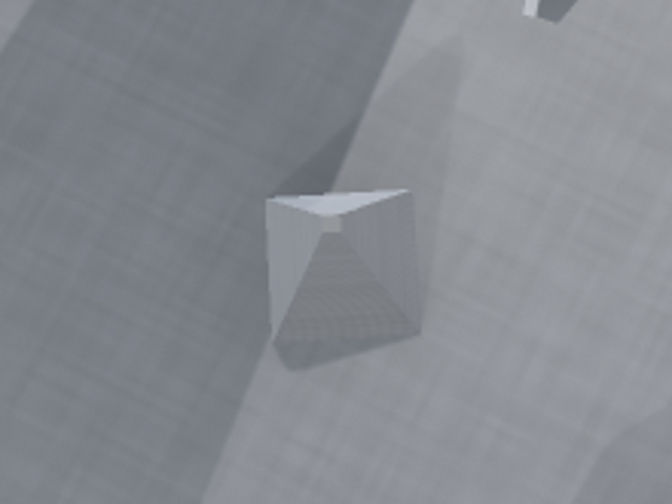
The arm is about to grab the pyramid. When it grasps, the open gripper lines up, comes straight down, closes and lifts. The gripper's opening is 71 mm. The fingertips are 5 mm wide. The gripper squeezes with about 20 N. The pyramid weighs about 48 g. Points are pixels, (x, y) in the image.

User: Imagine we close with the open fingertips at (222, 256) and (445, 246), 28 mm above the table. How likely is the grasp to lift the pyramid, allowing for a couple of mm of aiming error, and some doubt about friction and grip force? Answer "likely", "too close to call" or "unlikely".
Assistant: likely
